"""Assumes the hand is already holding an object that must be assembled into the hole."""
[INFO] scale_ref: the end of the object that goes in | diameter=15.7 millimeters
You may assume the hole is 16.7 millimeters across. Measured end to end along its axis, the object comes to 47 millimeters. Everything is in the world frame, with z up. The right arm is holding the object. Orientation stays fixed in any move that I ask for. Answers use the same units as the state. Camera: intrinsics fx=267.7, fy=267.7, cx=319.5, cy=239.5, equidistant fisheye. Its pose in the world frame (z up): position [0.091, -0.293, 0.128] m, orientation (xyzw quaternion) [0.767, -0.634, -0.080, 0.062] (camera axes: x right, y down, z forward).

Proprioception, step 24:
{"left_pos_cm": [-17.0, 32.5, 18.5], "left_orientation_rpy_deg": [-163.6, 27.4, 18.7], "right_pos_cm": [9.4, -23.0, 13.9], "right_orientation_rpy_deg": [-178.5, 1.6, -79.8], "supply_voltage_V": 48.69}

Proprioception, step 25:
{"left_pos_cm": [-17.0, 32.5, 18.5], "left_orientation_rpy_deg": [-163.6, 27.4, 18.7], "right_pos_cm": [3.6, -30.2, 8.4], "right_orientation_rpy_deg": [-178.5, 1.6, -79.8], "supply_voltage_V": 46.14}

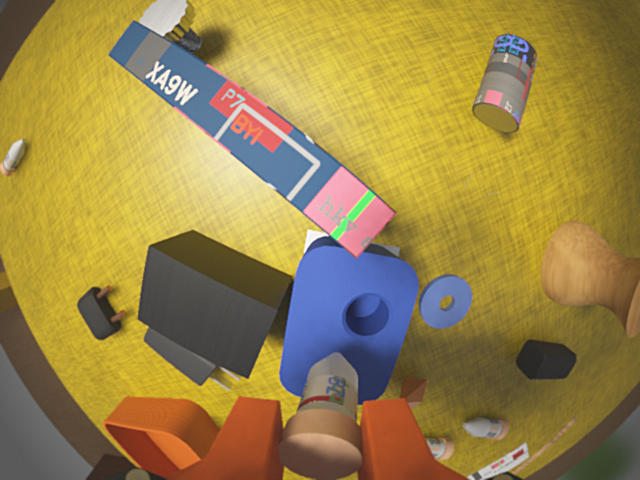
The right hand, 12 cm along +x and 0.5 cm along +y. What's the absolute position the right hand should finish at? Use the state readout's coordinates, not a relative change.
[15.6, -29.7, 8.4]
